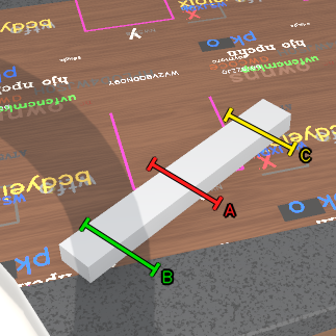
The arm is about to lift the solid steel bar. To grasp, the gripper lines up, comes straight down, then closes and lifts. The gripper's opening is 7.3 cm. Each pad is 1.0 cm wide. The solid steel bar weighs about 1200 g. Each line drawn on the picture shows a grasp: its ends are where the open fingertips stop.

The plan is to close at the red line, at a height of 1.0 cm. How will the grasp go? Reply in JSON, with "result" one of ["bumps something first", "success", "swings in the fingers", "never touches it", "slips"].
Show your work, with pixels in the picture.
Open fingertips: [151, 164] and [217, 203]
Way in: clear.
The fingers overlap it by 0.8 cm from their tips.
Width at the pads: 3.3 cm
Once gripped, the pads press on it head-on.
Weight: about 1200 g
Center of mass: [186, 181], 0.4 cm horizontally from the middle of where it's gripped
The pads can hold that.
Answer: {"result": "success"}
